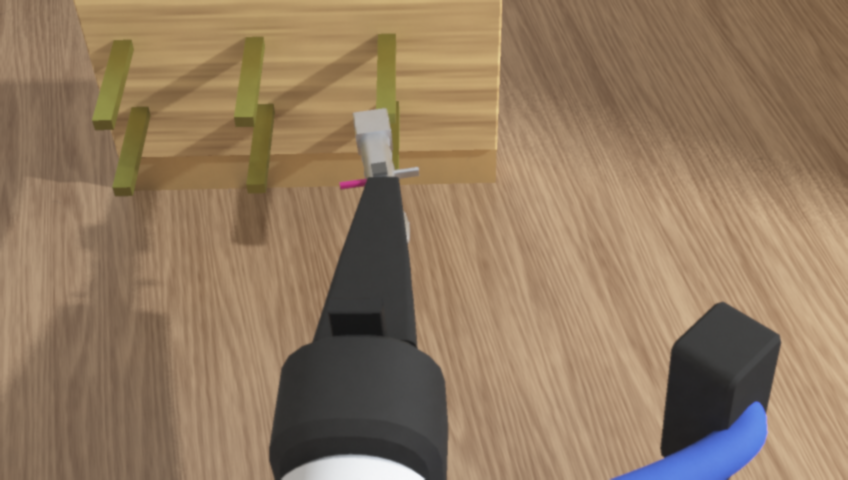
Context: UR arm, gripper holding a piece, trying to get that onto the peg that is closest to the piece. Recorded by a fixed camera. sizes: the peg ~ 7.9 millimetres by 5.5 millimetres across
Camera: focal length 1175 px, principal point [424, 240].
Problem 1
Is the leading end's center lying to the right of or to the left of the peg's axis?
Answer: left
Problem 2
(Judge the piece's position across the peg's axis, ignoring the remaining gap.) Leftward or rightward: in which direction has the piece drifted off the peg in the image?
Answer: Leftward
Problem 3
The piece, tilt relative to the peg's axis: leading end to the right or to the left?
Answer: left
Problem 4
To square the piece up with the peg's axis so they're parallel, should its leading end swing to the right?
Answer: yes
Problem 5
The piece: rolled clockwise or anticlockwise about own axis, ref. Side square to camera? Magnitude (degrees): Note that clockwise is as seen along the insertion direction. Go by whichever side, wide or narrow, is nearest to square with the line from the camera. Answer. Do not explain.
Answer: clockwise, 2 degrees
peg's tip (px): [385, 118]
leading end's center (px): [370, 120]
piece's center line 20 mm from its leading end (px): [376, 154]
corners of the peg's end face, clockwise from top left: [375, 113], [395, 113], [395, 123], [376, 124]
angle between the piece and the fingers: 10 degrees
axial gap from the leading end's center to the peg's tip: 1 mm
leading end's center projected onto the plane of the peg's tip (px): [370, 119]
